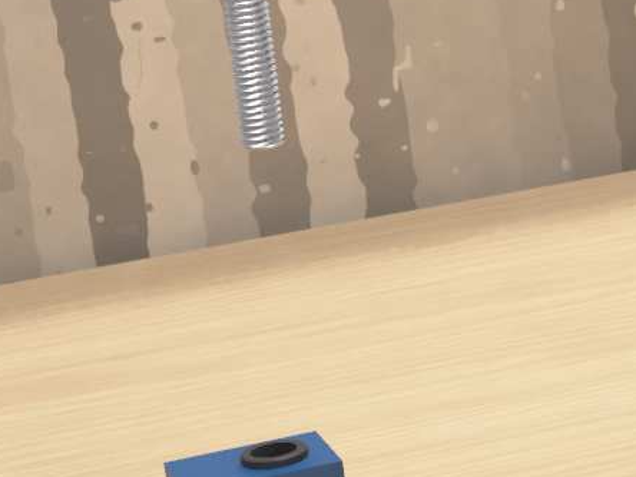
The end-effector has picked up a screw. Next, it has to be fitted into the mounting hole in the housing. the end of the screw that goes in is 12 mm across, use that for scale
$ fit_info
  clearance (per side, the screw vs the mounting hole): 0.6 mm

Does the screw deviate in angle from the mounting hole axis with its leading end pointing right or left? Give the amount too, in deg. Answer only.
1 degree left
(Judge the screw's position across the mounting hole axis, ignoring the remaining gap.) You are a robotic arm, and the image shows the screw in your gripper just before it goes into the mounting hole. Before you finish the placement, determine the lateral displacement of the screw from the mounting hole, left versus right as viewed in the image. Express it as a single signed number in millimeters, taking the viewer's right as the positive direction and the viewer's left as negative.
+9.6 mm
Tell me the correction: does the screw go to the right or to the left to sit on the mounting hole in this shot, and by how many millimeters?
To the left, 9.6 millimeters
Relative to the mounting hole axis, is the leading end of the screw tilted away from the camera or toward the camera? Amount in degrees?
7 degrees away
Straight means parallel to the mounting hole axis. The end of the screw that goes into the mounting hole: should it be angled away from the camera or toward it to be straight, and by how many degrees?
Toward the camera, 7°
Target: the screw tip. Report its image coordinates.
[263, 144]
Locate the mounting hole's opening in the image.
[273, 450]
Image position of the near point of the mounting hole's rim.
[274, 456]
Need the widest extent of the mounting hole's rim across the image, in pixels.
48
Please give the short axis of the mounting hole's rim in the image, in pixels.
14
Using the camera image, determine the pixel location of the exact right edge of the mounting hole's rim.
[297, 446]
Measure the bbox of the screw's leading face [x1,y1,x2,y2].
[241, 138, 284, 150]
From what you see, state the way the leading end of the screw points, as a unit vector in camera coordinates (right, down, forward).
[0.10, 0.95, 0.29]
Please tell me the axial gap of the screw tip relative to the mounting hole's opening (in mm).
84.4
